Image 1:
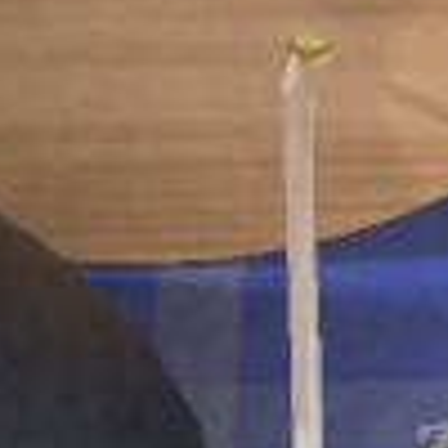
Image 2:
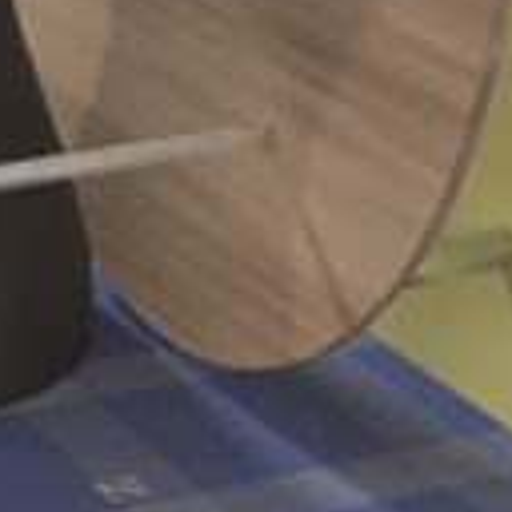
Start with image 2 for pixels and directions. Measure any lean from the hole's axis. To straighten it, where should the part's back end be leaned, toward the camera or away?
It should be leaned away from the camera.

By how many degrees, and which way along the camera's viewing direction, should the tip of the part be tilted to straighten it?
4° toward the camera

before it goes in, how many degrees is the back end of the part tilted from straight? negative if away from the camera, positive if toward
+4°

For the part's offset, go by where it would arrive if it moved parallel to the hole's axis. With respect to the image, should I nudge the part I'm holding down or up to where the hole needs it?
down

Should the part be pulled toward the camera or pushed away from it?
pulled

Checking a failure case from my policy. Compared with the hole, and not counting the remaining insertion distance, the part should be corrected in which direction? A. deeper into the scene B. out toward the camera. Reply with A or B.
B

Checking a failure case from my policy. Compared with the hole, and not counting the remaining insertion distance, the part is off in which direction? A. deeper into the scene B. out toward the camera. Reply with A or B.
A
